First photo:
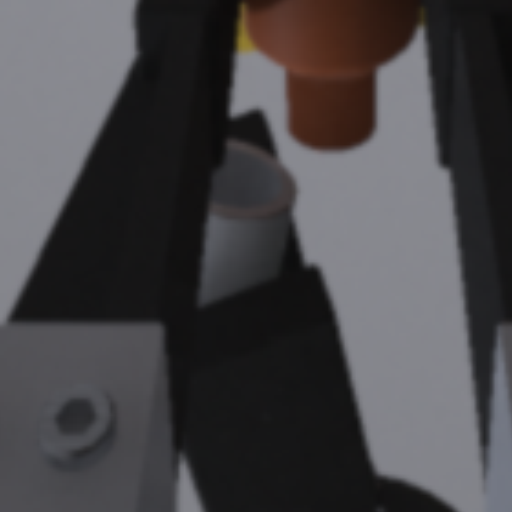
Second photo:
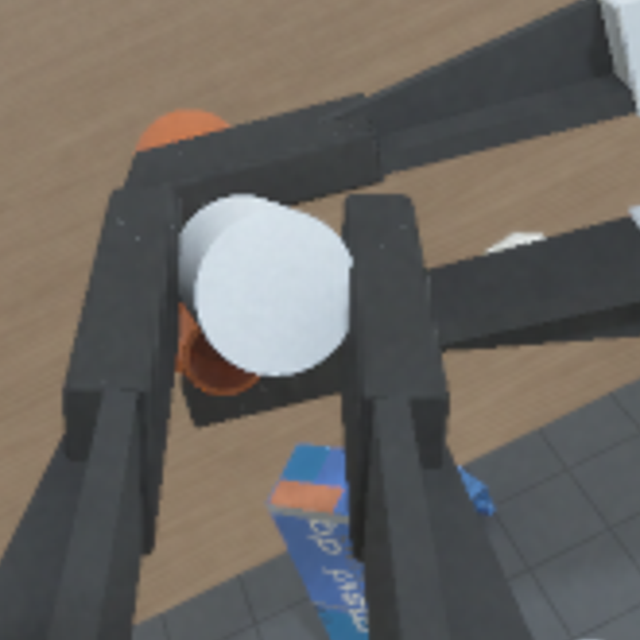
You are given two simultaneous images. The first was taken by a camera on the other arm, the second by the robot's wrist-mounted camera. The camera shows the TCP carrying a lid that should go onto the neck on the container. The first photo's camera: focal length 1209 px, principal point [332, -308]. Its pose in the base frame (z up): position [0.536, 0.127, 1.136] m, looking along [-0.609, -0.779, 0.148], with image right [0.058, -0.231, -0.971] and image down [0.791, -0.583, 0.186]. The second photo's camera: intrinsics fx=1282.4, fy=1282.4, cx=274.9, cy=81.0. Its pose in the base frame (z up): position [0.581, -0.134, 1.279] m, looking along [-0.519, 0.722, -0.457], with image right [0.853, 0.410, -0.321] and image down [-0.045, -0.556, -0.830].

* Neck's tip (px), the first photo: [331, 124]
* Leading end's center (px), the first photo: [229, 175]
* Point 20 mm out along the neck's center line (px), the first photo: [331, 250]
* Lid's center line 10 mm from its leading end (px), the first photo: [213, 245]
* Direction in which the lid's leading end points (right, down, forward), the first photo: [0.22, -0.96, -0.14]
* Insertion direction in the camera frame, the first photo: [0.00, -0.96, -0.27]
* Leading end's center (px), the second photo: [241, 265]
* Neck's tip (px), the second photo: [226, 355]
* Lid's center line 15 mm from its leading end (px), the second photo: [260, 279]
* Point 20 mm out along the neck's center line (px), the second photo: [239, 427]
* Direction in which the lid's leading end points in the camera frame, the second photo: [-0.18, 0.03, 0.98]
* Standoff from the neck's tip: 4 mm
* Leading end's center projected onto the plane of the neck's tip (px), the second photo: [238, 255]
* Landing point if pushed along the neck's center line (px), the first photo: [228, 151]

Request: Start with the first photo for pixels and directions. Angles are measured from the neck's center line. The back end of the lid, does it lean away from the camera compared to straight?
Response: No

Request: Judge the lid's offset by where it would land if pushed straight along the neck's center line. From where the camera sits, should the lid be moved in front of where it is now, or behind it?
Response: behind

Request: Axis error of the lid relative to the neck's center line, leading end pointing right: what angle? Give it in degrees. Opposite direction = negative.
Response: 13

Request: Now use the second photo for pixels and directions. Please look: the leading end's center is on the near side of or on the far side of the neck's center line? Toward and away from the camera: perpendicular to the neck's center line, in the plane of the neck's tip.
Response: Near side

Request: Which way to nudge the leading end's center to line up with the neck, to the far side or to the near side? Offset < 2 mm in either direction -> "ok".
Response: Far side
